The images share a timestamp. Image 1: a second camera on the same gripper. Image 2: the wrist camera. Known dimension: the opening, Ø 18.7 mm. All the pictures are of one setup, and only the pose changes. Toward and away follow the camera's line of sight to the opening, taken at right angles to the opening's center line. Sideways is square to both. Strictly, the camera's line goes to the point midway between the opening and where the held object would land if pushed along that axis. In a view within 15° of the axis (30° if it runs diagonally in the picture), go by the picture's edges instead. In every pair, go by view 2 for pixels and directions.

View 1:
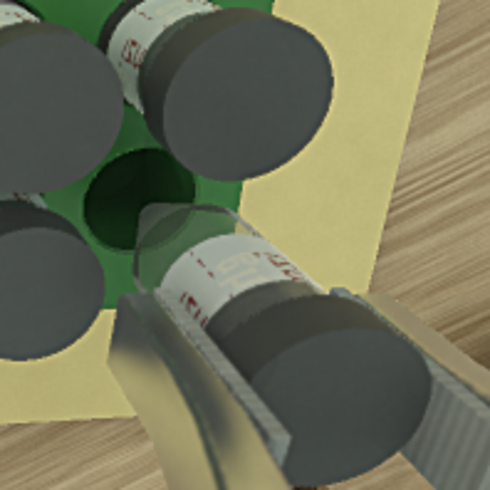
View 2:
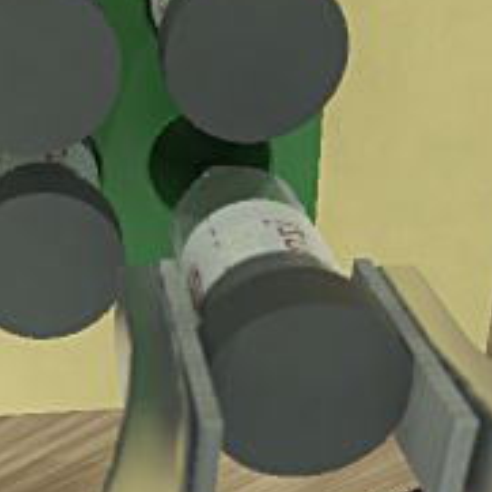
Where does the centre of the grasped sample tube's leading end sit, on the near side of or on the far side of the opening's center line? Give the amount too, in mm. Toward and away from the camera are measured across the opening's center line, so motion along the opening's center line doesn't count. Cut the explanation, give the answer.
Near side, 0.1 mm

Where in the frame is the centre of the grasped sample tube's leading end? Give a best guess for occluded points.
(216, 179)

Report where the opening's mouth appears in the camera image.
(209, 164)

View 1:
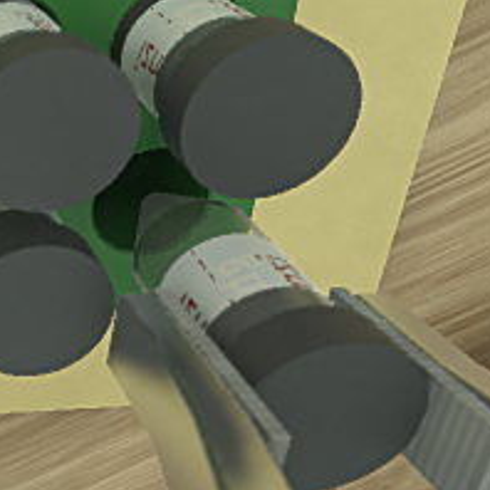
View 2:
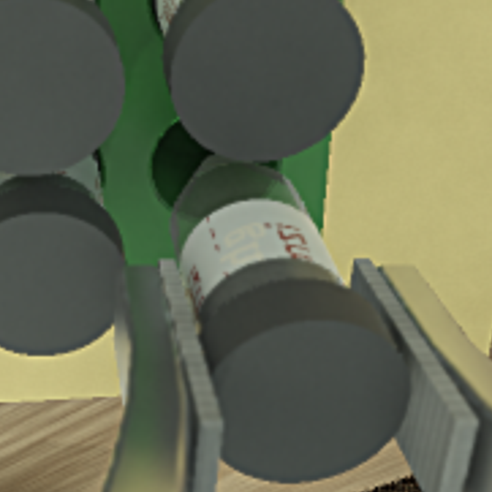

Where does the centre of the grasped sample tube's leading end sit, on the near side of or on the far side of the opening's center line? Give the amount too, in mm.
Near side, 0.5 mm

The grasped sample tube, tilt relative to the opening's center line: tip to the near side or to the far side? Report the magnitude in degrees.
0 deg

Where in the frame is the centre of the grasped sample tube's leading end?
(215, 167)

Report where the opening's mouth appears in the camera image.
(215, 166)

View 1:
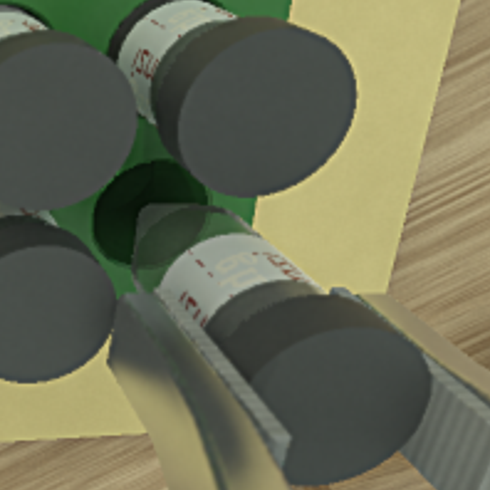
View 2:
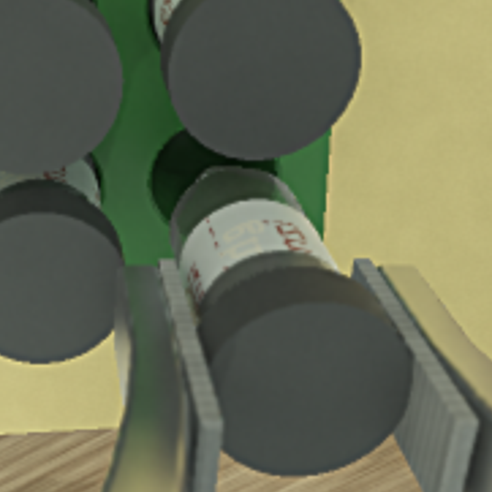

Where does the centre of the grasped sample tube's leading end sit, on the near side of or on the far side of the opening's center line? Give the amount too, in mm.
0.0 mm

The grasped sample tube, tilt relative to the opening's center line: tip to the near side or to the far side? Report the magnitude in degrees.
0 deg

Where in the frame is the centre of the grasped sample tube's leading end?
(214, 180)

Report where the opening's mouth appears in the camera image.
(214, 180)

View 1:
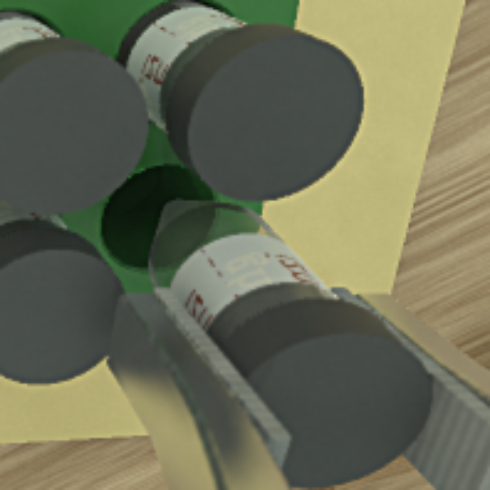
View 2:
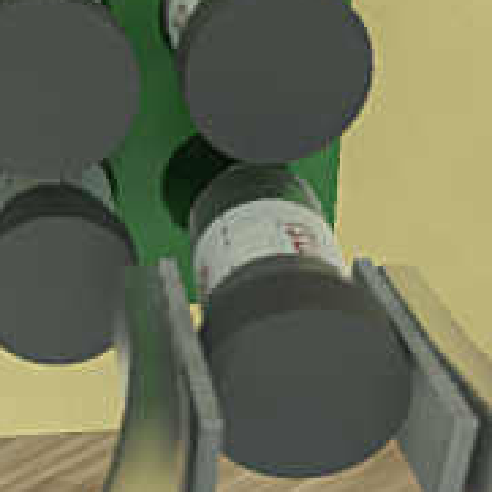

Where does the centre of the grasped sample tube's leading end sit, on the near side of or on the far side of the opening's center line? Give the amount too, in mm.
Near side, 1.1 mm

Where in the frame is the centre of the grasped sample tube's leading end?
(240, 175)

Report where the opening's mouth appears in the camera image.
(225, 184)

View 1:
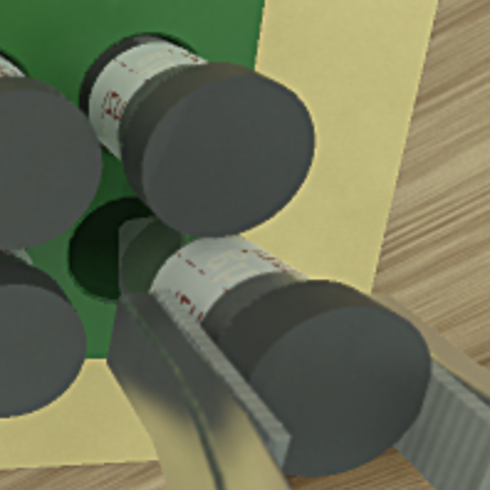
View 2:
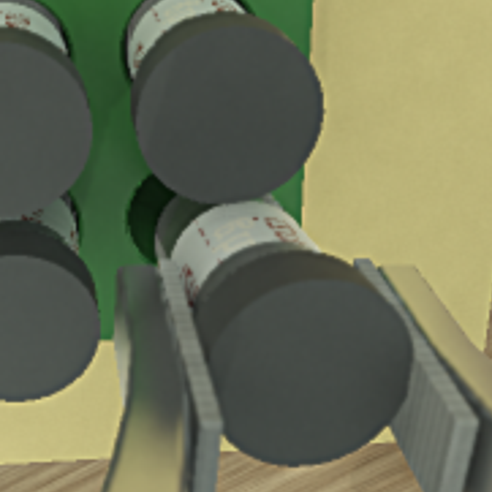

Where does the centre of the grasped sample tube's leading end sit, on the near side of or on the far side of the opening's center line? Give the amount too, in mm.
Near side, 3.2 mm

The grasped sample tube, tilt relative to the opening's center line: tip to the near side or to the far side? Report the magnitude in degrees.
Far side, 2 deg

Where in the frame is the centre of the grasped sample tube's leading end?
(194, 198)

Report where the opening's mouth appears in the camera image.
(190, 218)
